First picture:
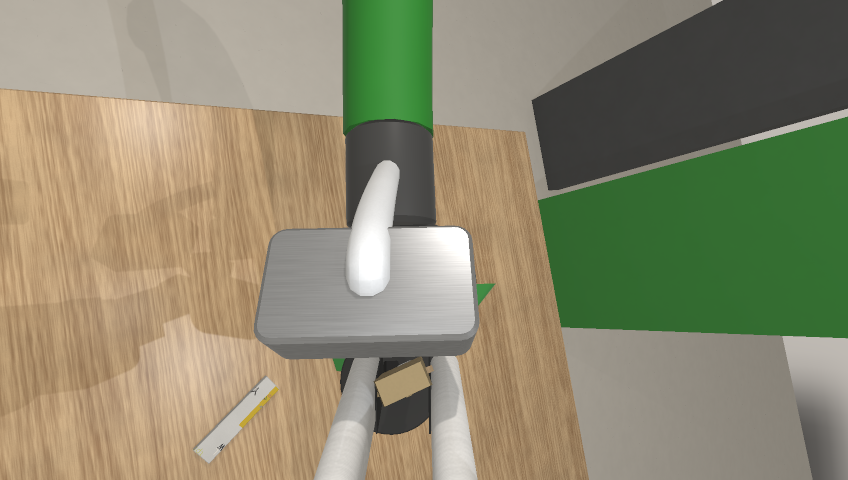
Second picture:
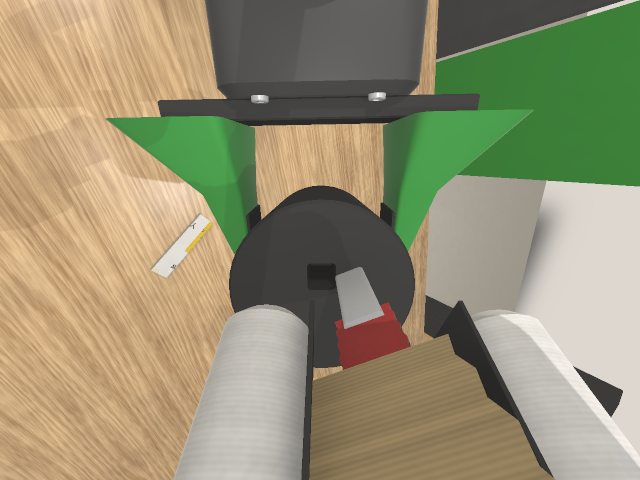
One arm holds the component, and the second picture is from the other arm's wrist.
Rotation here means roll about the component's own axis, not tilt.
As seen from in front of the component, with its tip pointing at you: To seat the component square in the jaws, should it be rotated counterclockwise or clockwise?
counterclockwise
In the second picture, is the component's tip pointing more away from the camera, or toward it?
away
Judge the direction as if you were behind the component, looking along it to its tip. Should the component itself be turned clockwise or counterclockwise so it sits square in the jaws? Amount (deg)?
24° clockwise
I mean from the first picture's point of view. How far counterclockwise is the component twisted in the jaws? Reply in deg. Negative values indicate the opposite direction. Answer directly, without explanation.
24
